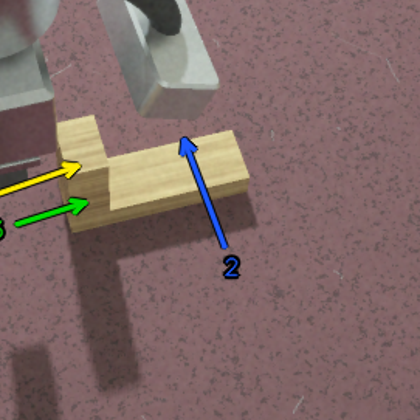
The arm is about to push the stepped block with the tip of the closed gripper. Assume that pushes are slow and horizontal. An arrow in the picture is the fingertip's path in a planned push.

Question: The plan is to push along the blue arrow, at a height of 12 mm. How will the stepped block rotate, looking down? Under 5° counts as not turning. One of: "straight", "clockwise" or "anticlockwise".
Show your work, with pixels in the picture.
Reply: The push goes from (224, 246) to (184, 140).
In the picture, it goes mostly up.
The center of mass is at (126, 175). Projected to the push's height, it's at (126, 183).
The push's line passes right of the center of mass.
Pushing up, right of the center of mass, turns it counterclockwise.
Answer: anticlockwise
